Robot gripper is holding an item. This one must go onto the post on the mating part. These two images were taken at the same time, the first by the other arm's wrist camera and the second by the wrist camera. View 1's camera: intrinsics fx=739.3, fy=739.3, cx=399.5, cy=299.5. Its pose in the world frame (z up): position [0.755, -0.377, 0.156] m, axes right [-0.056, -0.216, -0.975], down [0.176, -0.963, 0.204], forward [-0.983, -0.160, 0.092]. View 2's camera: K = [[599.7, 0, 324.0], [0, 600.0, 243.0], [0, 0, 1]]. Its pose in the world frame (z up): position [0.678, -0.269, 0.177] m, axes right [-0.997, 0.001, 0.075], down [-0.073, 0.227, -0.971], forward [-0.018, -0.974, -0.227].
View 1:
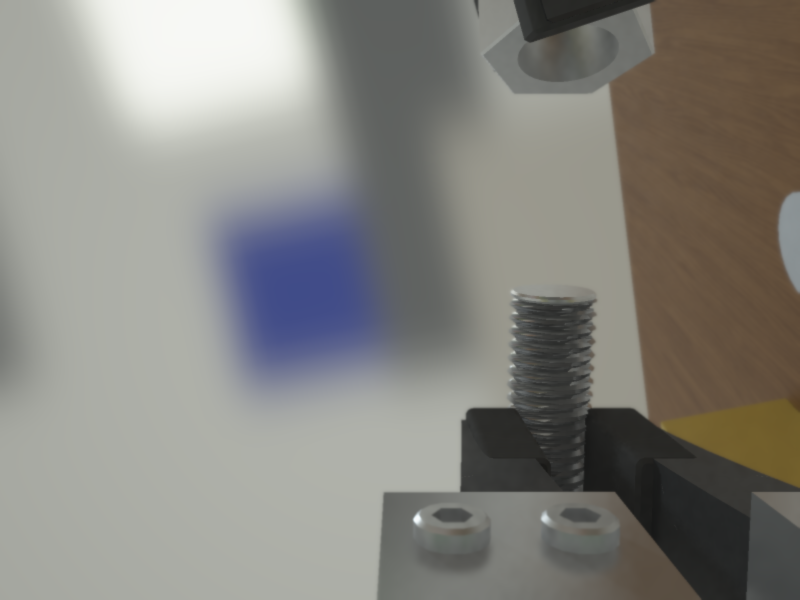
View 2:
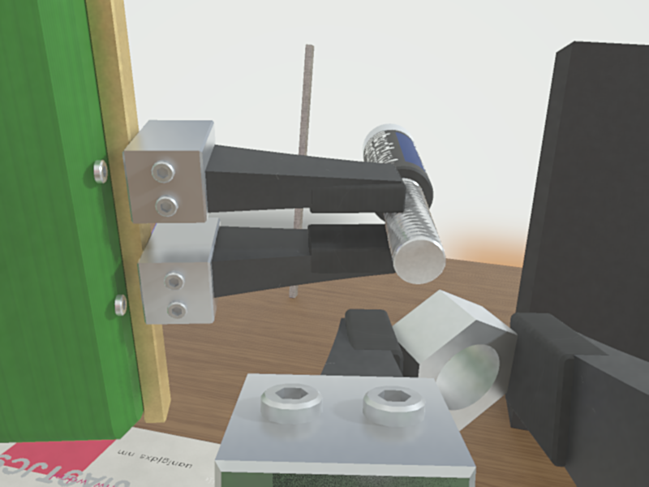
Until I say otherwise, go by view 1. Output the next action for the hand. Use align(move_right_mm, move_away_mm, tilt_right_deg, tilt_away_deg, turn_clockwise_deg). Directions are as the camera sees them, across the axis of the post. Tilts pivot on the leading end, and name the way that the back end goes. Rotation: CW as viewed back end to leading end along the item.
align(-0.7, 1.6, 5, -25, 0)
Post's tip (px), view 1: [553, 290]
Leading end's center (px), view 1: [567, 55]
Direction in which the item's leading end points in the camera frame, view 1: [0.00, 0.97, -0.26]
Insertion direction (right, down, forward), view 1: [0.00, 0.98, 0.18]
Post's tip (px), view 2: [419, 261]
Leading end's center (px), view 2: [432, 344]
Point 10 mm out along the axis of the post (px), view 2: [426, 284]
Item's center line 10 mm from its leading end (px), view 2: [466, 377]
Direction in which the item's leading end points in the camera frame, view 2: [-0.41, -0.40, 0.82]
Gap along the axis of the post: 30.6 mm
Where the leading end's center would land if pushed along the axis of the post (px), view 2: [411, 263]
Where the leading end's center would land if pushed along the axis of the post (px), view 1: [558, 292]
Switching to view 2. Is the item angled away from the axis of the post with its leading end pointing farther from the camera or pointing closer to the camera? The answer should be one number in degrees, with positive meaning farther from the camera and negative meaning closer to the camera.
-8
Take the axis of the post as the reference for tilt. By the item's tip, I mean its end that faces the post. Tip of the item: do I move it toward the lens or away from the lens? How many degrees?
Away from the lens, 8°
